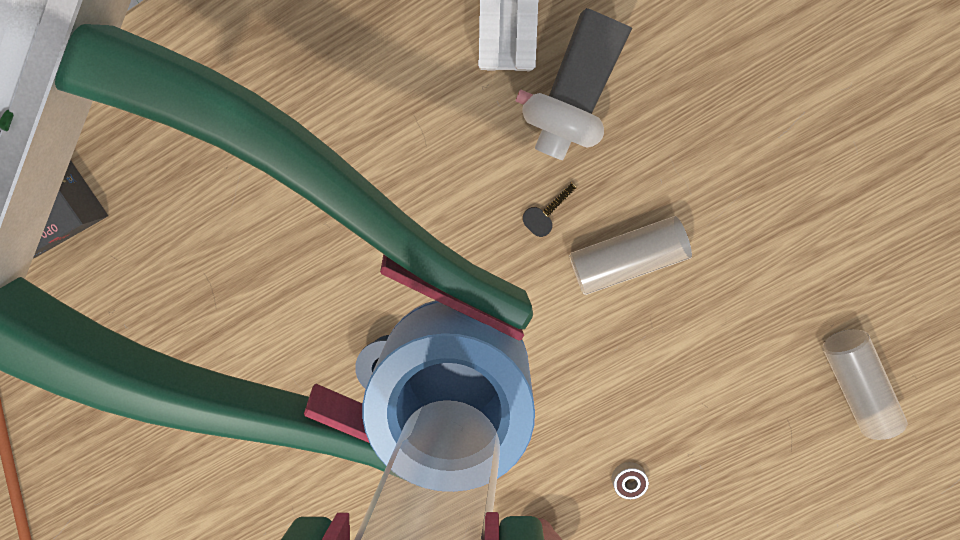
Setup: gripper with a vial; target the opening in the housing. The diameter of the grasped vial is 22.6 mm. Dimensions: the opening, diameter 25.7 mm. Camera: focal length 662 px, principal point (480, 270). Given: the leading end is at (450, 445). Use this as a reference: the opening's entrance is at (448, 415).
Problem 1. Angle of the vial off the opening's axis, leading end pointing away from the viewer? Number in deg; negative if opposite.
0.7
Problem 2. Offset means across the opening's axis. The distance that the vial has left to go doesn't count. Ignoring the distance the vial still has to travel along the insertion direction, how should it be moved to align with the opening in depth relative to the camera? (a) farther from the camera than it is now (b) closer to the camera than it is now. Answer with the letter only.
b
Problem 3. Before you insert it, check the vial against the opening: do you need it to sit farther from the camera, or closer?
Closer
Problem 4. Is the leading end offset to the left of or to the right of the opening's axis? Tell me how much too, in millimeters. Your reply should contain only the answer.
1.4 mm right
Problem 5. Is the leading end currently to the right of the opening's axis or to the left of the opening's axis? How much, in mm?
1.4 mm right
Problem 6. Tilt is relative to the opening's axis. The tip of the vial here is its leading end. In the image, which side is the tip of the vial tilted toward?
Right
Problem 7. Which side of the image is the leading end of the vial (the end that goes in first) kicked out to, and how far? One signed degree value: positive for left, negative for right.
-4.1°
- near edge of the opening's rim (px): (454, 366)
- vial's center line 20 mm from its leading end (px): (436, 494)
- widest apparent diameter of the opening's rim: 106 px
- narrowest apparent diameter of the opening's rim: 96 px
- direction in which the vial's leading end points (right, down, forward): [0.09, -0.23, 0.97]
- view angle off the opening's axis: 27.1 deg
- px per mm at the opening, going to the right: 4.2
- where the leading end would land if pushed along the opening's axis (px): (453, 422)
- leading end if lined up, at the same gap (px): (445, 438)
